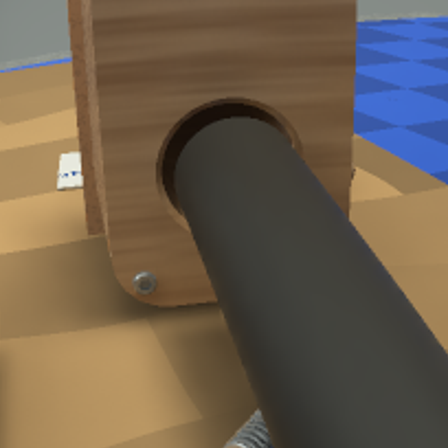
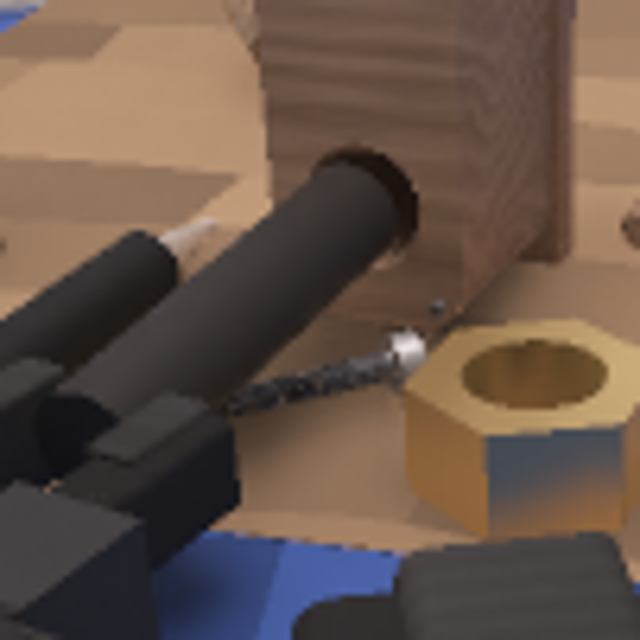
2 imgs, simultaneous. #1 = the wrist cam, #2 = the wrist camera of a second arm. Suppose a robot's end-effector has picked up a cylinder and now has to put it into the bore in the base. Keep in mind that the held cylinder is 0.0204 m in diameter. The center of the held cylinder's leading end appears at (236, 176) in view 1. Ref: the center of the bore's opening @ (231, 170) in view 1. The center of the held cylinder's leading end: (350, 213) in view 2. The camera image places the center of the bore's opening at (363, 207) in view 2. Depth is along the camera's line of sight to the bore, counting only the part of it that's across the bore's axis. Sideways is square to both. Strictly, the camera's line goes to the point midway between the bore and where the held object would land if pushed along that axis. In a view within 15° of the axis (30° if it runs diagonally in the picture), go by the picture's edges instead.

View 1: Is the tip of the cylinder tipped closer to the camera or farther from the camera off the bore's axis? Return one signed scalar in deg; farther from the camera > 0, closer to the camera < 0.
-2
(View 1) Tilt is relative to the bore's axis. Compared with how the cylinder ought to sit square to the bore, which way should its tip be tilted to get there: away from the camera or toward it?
Away from the camera
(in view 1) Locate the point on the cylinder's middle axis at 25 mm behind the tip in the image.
(273, 241)
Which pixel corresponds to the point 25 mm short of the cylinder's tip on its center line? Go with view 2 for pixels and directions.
(287, 269)
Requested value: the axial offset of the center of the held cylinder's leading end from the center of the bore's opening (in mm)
5.0
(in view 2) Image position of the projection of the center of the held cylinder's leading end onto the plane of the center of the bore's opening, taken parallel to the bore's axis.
(362, 203)
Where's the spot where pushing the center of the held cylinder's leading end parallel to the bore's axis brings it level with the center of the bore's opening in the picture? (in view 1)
(230, 166)
